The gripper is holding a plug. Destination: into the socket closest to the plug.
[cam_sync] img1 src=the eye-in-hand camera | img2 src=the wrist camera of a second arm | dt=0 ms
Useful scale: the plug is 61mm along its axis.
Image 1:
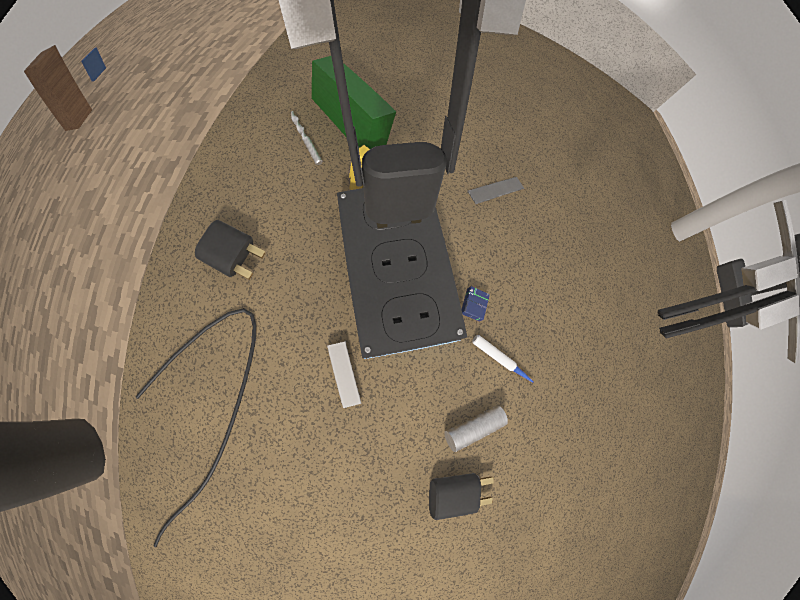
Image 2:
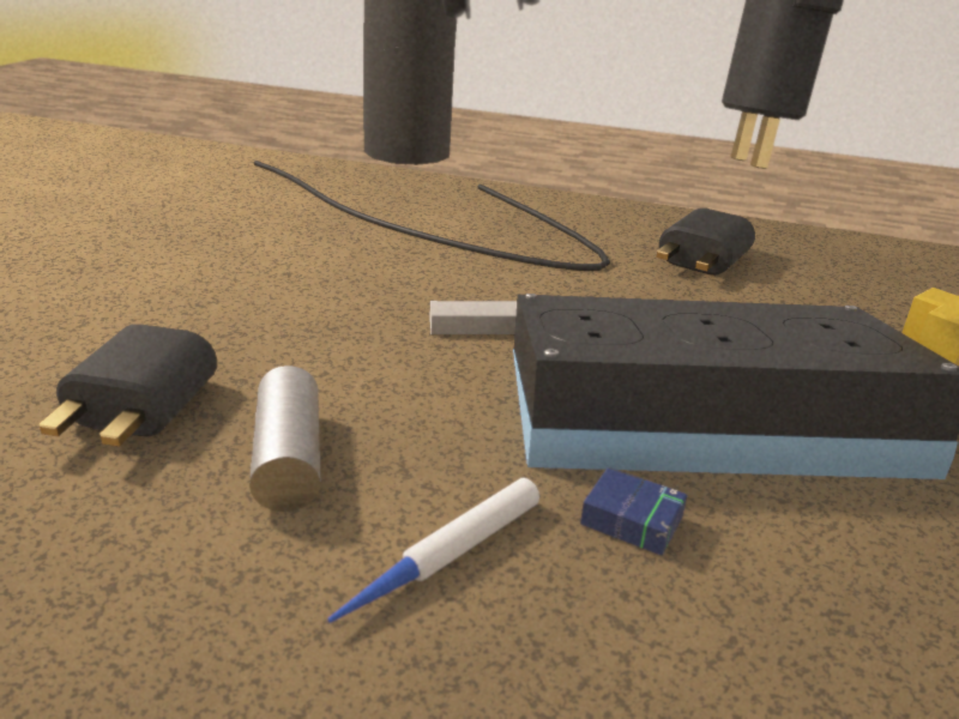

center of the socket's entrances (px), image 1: (399, 260)
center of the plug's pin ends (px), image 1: (398, 223)
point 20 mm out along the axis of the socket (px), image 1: (400, 251)
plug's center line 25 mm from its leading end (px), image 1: (401, 200)
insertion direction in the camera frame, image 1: [-0.05, 0.21, 0.98]
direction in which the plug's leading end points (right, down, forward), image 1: [-0.05, 0.31, 0.95]
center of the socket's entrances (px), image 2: (716, 330)
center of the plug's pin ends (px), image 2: (747, 163)
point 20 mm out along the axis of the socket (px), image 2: (723, 279)
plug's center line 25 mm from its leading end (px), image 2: (766, 91)
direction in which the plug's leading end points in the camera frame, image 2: [-0.14, 0.93, 0.35]
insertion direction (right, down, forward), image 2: [-0.05, 0.94, 0.33]
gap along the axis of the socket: 63 mm
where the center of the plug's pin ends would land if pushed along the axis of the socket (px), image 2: (722, 328)
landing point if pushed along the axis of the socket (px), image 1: (395, 257)

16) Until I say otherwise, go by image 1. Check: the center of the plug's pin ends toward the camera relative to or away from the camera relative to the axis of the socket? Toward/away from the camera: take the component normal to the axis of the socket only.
away

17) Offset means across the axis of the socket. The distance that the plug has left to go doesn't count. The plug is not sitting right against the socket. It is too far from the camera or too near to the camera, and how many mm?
Too far from the camera, by 3 mm.

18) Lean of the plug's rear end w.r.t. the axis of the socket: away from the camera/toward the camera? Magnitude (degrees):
away, 6 degrees

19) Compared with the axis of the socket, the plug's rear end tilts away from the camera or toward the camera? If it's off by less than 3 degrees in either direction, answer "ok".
away

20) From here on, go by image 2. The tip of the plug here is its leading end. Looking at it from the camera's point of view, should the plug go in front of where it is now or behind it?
front

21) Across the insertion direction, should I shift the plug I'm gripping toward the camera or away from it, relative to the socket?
I should shift it toward the camera.
